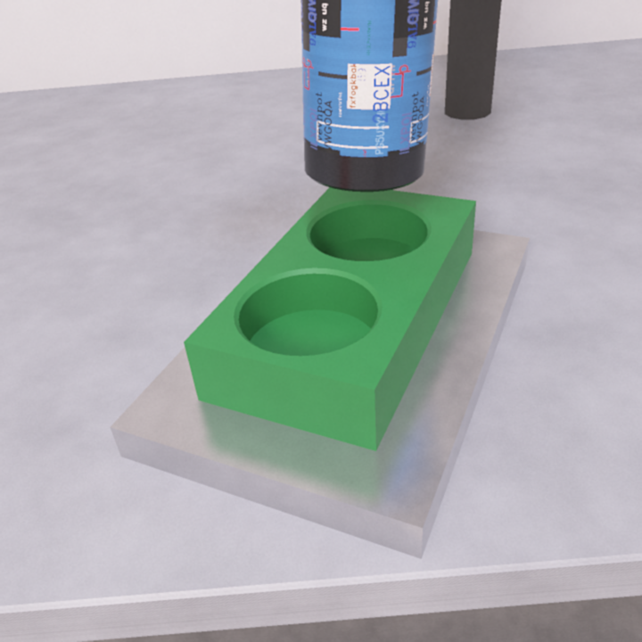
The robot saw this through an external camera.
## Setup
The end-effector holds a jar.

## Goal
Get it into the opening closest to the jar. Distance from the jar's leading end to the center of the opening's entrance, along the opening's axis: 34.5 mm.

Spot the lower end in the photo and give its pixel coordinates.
[363, 171]

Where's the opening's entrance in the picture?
[368, 228]

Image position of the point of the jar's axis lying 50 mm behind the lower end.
[366, 72]

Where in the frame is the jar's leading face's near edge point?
[364, 192]

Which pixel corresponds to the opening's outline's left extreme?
[309, 230]

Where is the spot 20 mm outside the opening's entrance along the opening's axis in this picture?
[367, 195]

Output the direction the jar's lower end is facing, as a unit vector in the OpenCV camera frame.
[0.01, 0.84, 0.54]

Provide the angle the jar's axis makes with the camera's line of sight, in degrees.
71 degrees

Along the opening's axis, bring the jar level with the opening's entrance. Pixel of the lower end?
[365, 229]

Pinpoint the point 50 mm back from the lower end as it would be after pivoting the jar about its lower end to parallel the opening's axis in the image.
[360, 74]

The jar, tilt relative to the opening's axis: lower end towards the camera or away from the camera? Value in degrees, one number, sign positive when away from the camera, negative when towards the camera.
-5

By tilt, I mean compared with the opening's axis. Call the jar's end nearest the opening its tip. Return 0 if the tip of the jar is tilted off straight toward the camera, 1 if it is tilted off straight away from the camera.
0

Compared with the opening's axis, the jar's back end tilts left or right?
Right

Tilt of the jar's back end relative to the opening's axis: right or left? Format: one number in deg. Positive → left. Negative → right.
-3
